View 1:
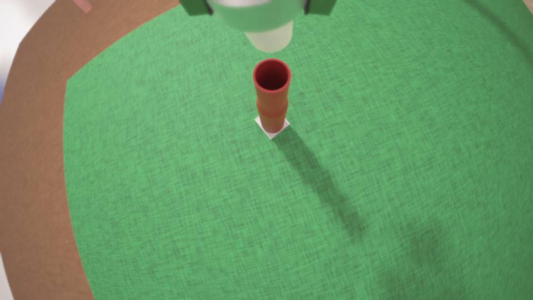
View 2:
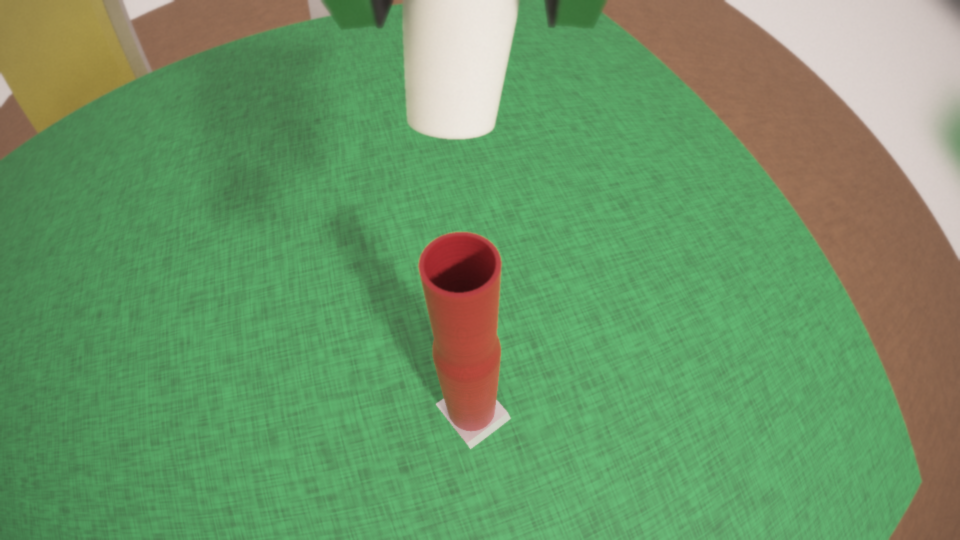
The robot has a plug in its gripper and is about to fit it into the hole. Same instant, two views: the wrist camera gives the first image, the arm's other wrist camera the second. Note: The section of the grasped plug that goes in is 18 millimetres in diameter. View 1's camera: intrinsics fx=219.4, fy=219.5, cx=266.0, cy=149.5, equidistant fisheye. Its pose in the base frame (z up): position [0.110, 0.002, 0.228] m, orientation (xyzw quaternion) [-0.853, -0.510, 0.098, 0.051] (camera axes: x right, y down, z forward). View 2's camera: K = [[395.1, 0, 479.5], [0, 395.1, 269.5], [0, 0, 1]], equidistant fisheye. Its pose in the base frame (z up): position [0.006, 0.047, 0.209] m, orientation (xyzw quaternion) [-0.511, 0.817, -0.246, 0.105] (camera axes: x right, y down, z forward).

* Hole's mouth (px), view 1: (271, 74)
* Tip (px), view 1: (270, 33)
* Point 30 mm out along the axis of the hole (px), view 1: (271, 45)
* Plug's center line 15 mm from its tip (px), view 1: (265, 13)
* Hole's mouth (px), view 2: (459, 262)
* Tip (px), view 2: (451, 119)
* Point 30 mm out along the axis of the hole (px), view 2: (453, 167)
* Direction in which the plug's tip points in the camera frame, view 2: [-0.10, 0.71, 0.70]
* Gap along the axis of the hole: 40 mm
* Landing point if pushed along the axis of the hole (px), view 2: (460, 259)
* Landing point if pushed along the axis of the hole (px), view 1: (271, 76)
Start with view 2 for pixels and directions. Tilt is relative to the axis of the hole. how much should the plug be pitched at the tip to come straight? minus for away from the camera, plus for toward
-7.9°
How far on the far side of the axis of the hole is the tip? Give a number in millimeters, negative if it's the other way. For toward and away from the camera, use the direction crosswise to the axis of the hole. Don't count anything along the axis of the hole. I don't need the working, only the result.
1
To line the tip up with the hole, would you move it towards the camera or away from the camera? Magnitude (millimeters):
1 mm towards
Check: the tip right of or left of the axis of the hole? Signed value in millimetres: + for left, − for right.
0
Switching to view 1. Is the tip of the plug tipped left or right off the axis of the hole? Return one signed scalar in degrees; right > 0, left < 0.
6.0
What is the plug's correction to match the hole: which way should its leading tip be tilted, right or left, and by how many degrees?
Left, 6.0 degrees
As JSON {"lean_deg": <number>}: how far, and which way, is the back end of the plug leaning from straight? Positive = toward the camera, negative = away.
{"lean_deg": 8.4}
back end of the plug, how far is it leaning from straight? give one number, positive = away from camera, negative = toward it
-8.4°
